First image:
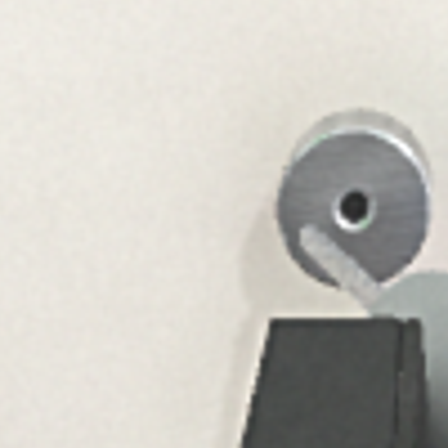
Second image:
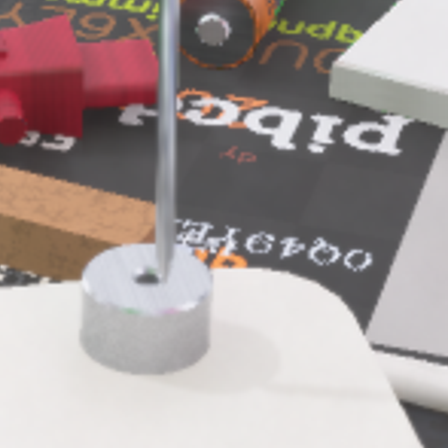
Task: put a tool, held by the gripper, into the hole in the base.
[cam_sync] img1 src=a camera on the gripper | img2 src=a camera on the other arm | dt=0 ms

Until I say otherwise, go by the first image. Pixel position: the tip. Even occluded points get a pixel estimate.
x=300, y=229

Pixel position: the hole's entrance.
x=354, y=208

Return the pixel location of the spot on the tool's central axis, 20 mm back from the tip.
x=367, y=293

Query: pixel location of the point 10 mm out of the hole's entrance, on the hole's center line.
x=349, y=239

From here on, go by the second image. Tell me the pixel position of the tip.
x=164, y=284

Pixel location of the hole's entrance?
x=147, y=276

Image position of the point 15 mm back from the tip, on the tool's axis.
x=166, y=146

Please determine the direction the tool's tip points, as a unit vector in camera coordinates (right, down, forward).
[0.02, 0.95, 0.32]

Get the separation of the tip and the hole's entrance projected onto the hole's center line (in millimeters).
2

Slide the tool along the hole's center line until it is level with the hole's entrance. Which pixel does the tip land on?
x=164, y=299

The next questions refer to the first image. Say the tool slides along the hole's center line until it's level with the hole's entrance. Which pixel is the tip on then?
x=302, y=224

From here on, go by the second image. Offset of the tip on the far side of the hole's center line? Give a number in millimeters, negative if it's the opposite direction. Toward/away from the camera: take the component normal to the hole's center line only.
-5

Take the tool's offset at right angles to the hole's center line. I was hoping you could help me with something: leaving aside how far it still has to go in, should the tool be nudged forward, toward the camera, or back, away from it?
back

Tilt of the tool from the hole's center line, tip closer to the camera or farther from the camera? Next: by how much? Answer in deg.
20 degrees closer

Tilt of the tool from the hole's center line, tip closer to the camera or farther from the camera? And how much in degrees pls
20 degrees closer

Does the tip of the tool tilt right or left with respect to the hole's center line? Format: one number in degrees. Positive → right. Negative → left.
+2

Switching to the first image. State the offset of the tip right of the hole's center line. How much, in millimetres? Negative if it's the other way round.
-5

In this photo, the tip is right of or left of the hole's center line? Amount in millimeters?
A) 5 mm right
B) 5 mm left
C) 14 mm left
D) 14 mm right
B

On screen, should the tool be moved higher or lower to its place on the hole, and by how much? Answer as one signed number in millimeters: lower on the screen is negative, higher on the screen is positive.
+1 mm
